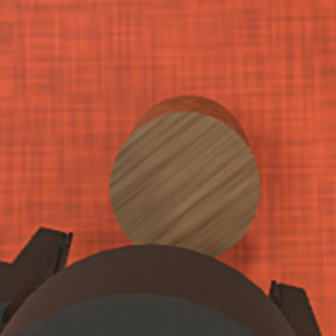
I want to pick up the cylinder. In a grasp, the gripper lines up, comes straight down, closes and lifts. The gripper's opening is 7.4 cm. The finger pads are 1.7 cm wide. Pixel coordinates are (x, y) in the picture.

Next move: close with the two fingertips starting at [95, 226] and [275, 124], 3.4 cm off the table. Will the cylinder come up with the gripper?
Yes.
